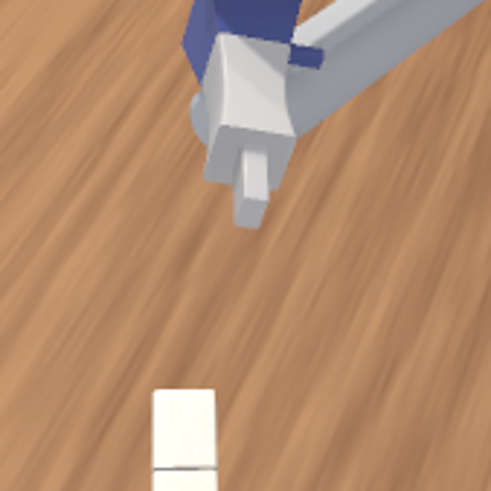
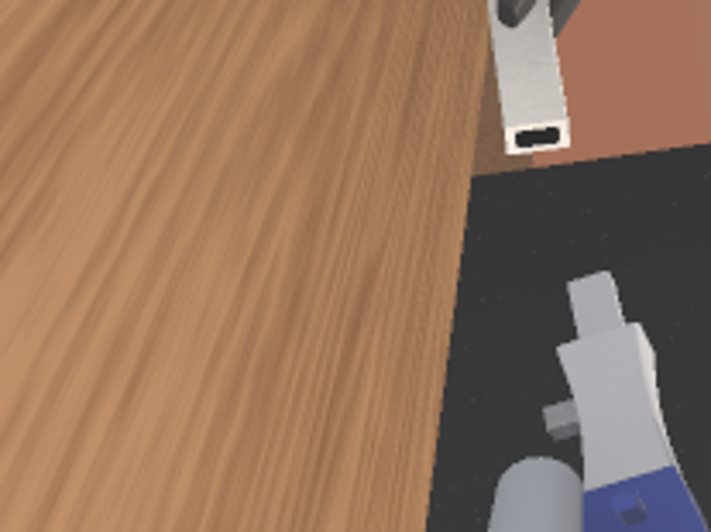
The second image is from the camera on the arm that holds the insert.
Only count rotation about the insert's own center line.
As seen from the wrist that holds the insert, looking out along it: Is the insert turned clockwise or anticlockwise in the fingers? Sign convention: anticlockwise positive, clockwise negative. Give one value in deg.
13
